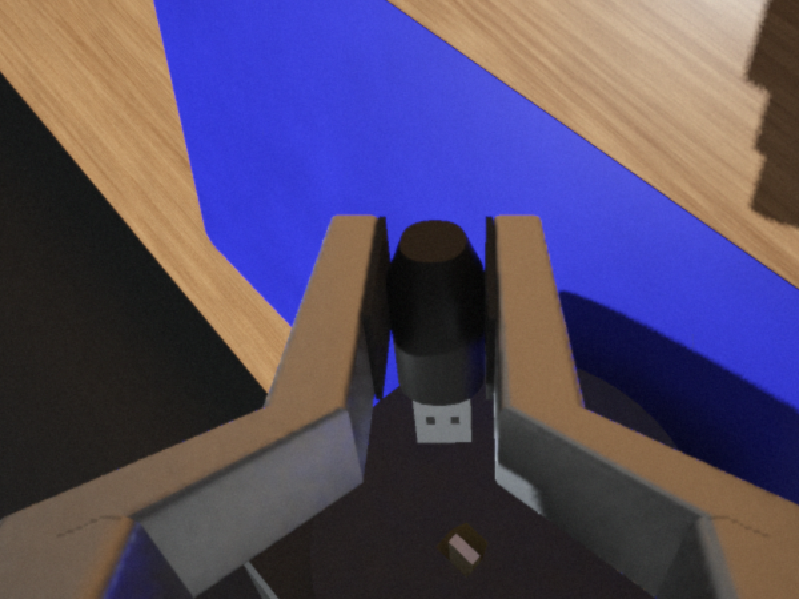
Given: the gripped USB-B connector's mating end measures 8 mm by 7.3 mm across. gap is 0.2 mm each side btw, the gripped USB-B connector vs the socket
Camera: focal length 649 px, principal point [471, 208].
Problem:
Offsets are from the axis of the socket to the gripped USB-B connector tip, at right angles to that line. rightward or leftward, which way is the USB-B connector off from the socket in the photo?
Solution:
leftward

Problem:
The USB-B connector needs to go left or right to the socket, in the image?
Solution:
Right

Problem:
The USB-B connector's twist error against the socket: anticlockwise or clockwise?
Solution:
The twist error is anticlockwise.

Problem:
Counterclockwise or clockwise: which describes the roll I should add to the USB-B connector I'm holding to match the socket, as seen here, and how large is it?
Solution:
Clockwise, 42°.

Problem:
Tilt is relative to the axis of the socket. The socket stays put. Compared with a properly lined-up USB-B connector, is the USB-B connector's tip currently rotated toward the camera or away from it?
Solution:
The tip is rotated 3° toward the camera.

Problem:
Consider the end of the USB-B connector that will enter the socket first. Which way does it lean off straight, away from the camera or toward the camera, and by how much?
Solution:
Toward the camera, 3°
